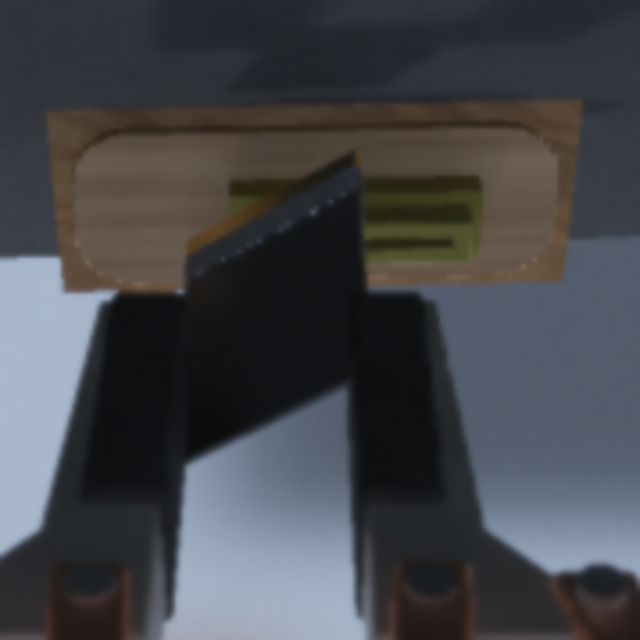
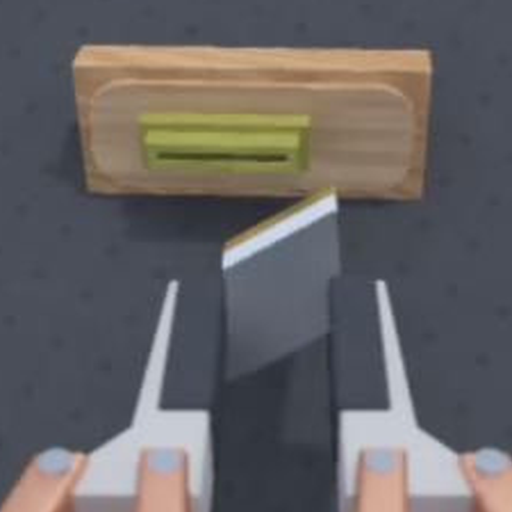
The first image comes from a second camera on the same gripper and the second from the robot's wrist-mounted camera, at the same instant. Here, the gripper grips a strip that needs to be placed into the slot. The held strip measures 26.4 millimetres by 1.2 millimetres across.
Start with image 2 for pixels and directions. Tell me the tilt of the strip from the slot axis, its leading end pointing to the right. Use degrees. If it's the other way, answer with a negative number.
-2

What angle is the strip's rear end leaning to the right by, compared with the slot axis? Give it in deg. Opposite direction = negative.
2

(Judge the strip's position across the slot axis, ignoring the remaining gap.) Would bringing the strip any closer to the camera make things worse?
No

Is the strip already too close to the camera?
No

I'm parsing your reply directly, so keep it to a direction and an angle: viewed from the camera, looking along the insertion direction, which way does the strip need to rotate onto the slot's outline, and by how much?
clockwise 32°

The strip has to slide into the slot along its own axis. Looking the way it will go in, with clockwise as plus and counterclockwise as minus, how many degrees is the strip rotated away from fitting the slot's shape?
-32°

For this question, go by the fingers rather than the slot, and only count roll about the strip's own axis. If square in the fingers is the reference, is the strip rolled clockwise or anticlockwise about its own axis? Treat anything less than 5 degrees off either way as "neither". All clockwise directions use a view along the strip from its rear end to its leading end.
anticlockwise
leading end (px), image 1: [272, 198]
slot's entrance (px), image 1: [358, 244]
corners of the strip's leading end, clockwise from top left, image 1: [187, 239], [355, 148], [360, 155], [192, 246]
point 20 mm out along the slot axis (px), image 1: [369, 325]
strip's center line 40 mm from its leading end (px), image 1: [268, 377]
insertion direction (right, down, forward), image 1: [-0.04, -0.56, 0.83]
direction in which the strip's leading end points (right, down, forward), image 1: [0.00, -0.57, 0.82]
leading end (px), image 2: [279, 216]
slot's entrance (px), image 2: [222, 158]
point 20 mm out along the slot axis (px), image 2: [212, 207]
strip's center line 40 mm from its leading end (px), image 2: [276, 331]
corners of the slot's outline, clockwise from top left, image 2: [157, 153], [286, 156], [286, 162], [158, 160]
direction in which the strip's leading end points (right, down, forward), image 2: [0.00, -0.57, 0.82]
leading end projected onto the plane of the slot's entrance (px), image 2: [280, 204]
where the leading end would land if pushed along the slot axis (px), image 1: [271, 179]
